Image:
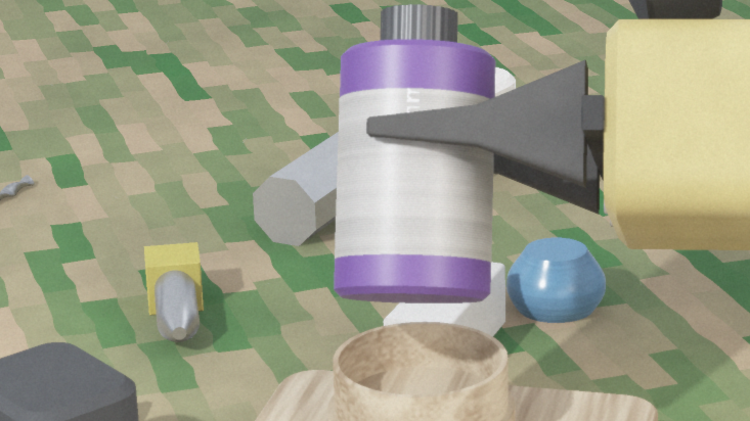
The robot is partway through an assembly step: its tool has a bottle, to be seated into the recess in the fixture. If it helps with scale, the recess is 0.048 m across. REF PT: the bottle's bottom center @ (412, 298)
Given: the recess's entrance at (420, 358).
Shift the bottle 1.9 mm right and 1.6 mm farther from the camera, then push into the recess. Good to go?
Not yet. Tilt the bottle's top 3° left and 28° closer to the camera, pivoting on its bottom. Then make that move, and slide it straight in.
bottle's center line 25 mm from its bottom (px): (414, 212)
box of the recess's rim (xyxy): [338, 323, 502, 394]
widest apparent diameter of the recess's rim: 163 px
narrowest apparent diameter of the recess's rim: 71 px
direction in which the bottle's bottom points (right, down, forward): [-0.02, 0.99, -0.11]
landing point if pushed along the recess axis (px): (413, 360)
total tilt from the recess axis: 28°
